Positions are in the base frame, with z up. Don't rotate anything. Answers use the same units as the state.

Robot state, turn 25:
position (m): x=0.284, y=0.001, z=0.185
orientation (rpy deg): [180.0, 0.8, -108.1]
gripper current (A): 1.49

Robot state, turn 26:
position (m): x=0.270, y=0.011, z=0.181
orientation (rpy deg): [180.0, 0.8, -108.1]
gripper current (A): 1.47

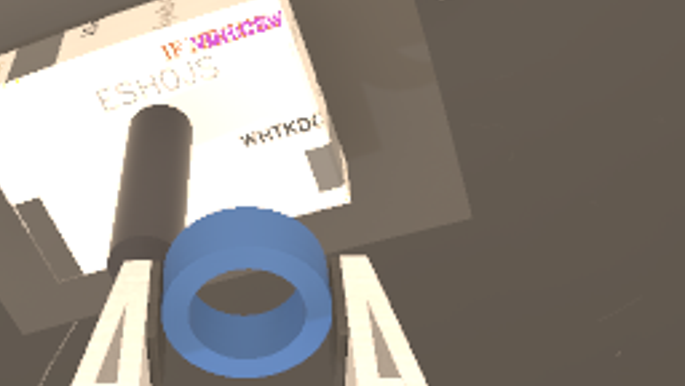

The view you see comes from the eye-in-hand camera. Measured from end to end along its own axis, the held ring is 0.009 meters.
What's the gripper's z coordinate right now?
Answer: 0.181 m

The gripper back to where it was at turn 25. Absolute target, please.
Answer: x=0.284, y=0.001, z=0.185

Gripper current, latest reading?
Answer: 1.47 A
